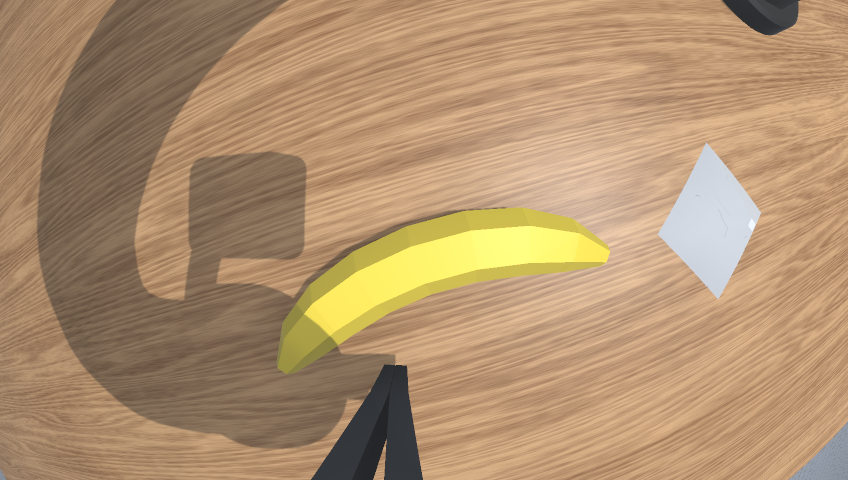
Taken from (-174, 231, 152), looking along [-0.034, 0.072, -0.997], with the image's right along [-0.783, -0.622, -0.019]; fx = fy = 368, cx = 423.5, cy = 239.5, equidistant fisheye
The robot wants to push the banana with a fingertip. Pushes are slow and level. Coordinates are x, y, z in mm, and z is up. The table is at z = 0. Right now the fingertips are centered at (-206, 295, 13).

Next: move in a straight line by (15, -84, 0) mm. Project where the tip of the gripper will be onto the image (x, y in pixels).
(498, 198)

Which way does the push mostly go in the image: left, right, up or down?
up

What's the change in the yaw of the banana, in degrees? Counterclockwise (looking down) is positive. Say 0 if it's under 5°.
21

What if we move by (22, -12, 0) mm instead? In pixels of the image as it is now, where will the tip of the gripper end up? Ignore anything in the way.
(369, 329)

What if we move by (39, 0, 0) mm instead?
(320, 325)
